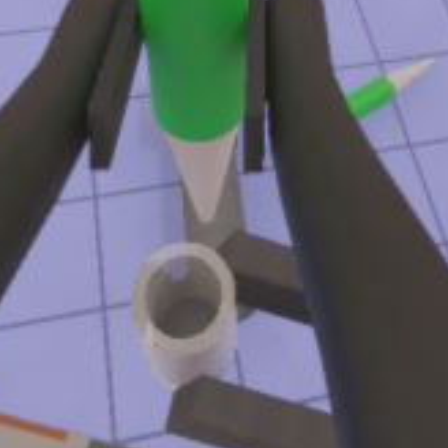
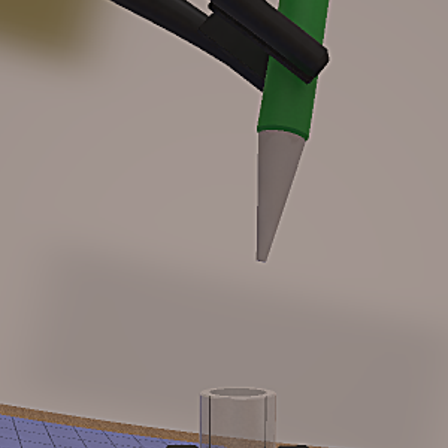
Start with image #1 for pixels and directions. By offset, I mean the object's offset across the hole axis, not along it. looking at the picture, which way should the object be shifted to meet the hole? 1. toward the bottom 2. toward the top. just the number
1
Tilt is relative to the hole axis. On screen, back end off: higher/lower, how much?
Higher, 10°
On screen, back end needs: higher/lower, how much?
Lower, 10°
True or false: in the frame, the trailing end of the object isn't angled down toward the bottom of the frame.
True
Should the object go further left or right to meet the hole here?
left
